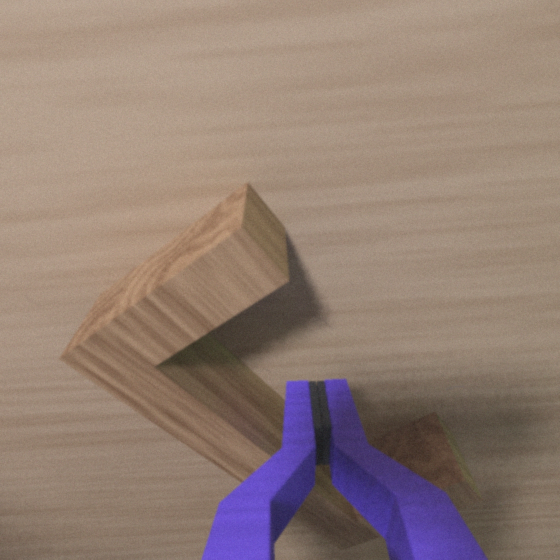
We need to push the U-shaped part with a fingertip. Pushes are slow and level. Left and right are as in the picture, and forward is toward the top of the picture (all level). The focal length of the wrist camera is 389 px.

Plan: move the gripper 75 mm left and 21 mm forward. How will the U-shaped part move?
It slides, and turns counterclockwise by about 20° (seen from above).

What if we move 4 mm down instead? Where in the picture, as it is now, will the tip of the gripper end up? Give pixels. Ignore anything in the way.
(314, 391)

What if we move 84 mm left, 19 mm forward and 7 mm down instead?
(45, 344)

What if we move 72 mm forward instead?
(332, 180)

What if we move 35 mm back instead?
(311, 463)
